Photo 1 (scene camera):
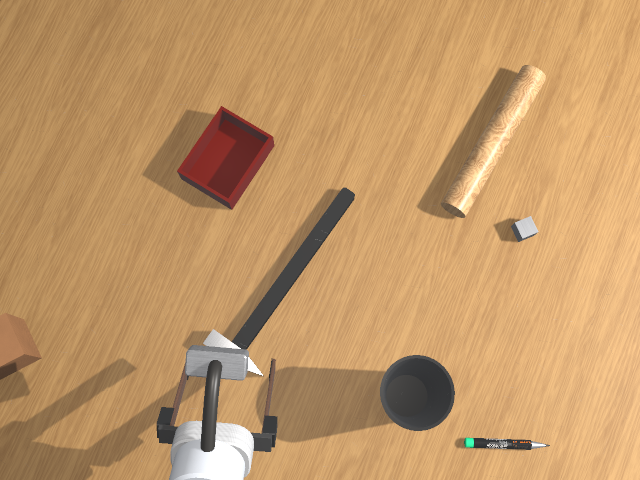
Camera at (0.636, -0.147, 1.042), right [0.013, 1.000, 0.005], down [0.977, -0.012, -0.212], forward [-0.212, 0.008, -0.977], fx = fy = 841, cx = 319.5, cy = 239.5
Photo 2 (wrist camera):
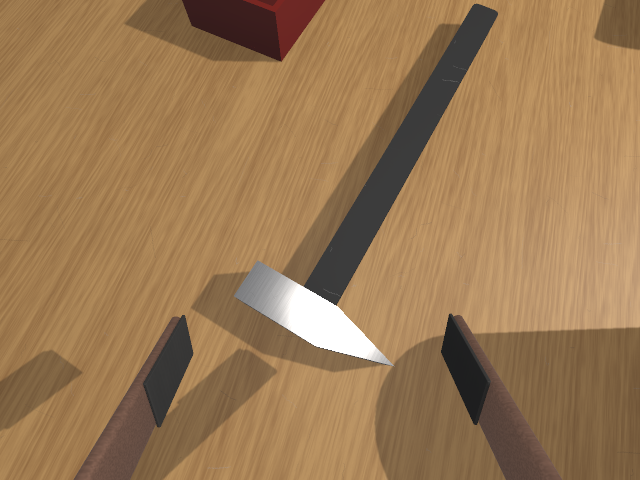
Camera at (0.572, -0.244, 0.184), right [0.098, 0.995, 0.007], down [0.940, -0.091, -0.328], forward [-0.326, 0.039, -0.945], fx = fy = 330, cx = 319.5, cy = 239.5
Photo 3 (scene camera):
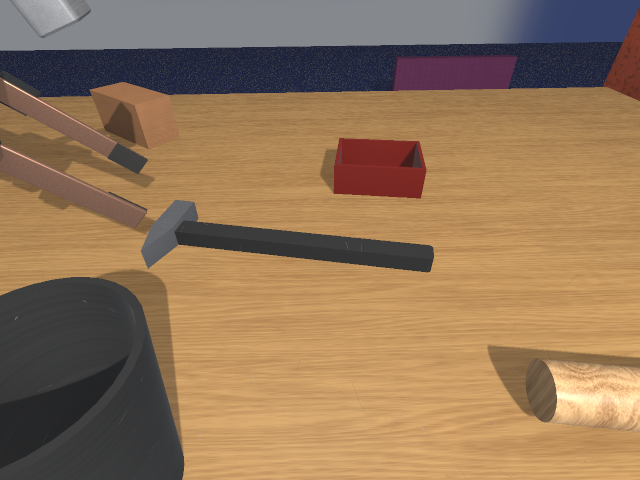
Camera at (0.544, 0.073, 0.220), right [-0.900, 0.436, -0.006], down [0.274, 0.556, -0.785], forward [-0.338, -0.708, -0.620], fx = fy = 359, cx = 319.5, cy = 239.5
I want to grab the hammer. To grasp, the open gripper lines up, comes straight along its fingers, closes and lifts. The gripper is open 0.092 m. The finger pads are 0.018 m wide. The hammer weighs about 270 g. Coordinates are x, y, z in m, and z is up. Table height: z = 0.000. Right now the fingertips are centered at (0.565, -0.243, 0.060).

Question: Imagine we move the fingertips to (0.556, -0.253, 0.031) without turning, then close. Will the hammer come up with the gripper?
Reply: No.
